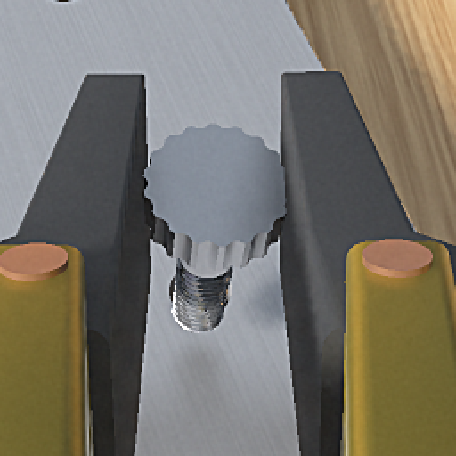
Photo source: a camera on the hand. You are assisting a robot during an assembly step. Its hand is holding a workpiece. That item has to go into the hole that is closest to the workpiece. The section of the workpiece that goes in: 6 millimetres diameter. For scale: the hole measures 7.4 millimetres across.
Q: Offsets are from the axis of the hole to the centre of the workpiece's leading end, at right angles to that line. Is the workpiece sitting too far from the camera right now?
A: No

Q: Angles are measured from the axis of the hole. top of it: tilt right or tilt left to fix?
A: left
